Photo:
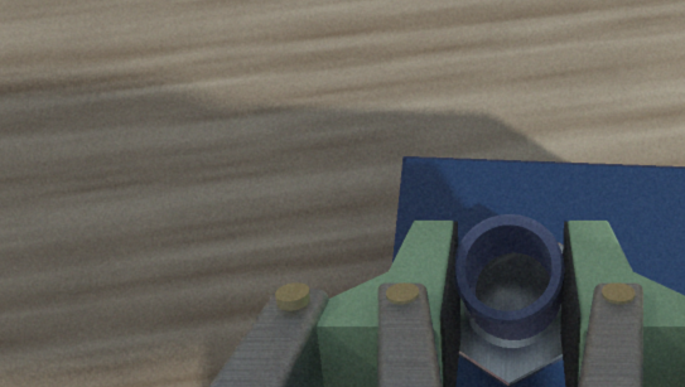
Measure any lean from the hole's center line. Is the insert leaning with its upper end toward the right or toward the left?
Its upper end is leaning toward the left.

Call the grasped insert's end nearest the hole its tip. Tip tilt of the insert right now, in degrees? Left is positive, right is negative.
-3°
